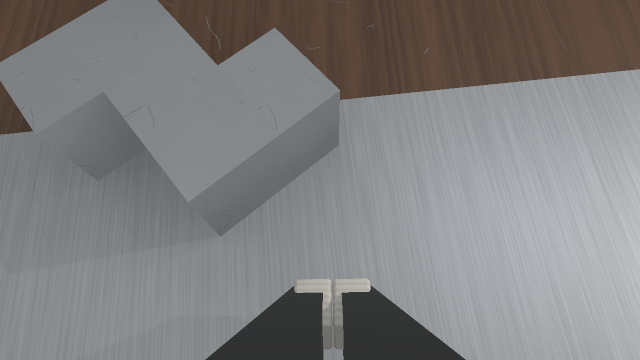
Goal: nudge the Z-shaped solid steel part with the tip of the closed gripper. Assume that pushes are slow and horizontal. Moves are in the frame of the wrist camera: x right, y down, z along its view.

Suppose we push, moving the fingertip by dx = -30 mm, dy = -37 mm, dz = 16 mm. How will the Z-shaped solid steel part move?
It slides along with almost no turn.
